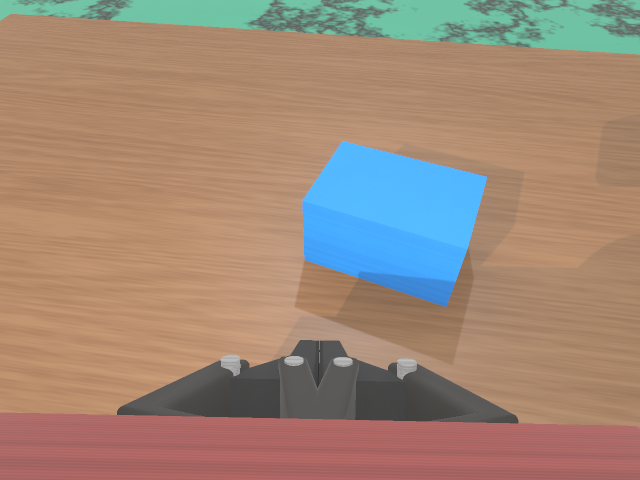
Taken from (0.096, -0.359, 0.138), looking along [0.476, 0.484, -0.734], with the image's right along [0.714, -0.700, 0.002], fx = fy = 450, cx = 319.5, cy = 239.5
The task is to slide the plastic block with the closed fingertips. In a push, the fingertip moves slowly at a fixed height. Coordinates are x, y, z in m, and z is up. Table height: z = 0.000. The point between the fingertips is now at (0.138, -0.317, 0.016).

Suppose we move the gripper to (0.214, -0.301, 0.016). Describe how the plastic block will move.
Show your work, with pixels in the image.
The push goes from (319, 374) to (432, 216).
In the image, it goes mostly up.
The center of mass is at (392, 220).
The push's line passes right of the center of mass.
Pushing up, right of the center of mass, turns it counterclockwise.
Answer: It slides, and turns counterclockwise by about 45° (seen from above).

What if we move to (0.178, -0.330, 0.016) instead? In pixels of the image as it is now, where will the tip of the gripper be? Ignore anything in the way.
(437, 317)
